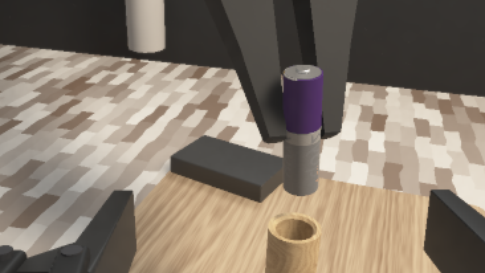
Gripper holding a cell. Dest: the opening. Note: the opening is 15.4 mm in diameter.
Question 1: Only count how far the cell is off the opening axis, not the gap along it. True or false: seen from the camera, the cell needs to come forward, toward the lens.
True
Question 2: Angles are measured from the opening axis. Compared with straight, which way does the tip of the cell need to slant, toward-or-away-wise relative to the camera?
Toward the camera
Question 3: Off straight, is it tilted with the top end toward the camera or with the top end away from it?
Top toward
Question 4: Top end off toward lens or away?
toward
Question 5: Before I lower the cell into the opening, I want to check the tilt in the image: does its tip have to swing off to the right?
No
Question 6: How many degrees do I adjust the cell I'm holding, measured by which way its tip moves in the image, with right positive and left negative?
-4°
